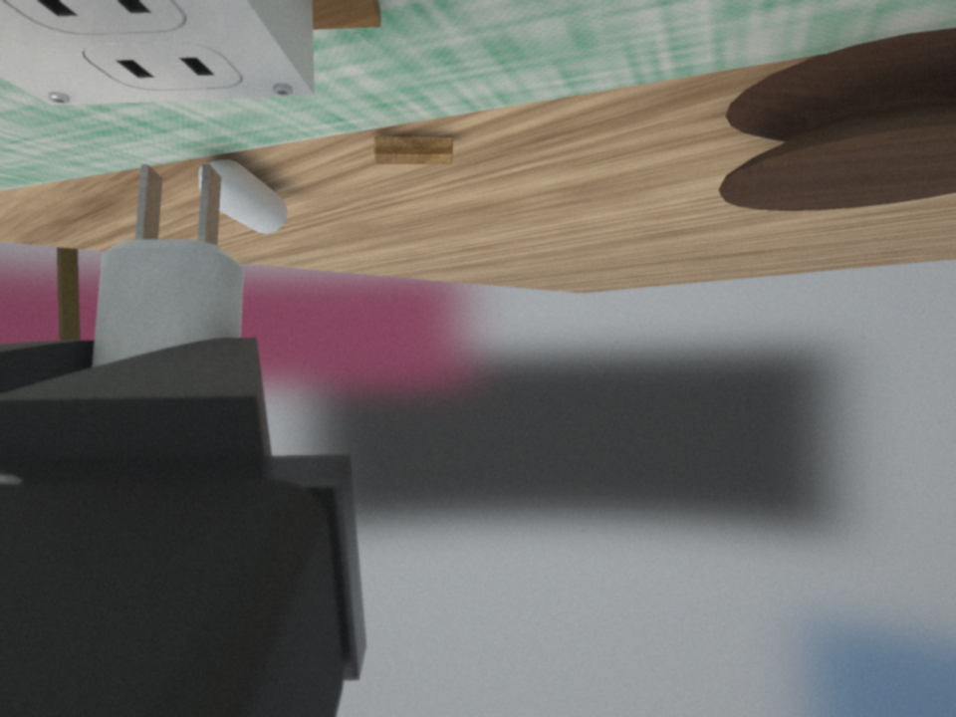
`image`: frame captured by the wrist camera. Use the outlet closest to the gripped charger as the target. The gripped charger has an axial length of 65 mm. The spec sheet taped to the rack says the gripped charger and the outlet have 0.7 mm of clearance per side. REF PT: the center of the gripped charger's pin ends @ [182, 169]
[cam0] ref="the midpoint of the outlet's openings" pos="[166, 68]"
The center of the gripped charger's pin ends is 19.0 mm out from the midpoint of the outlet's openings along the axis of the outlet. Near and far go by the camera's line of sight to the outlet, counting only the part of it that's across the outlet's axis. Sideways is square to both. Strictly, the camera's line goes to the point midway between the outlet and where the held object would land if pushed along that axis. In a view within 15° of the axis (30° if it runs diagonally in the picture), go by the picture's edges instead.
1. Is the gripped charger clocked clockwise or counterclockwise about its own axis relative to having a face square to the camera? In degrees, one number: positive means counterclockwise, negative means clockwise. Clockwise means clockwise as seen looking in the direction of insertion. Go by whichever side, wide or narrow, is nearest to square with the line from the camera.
26
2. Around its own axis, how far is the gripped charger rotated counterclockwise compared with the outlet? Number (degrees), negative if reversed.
-2
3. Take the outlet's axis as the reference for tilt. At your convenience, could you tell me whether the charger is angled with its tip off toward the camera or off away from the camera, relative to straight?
Away
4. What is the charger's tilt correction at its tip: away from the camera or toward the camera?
The tip needs 9° toward the camera.
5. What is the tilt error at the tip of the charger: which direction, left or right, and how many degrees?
Right, 5°
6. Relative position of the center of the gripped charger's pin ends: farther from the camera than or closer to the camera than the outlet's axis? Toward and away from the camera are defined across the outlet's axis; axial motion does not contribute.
Farther
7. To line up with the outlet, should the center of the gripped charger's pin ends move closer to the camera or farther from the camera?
Closer
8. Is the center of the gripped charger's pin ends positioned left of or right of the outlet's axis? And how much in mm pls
Right, 2.5 mm
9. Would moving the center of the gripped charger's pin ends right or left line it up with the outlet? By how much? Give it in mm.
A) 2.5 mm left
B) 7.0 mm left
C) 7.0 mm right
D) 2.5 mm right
A
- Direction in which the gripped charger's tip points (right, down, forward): [-0.01, -0.99, 0.16]
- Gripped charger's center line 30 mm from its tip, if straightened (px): [186, 312]
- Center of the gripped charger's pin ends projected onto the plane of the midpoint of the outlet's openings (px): [179, 79]
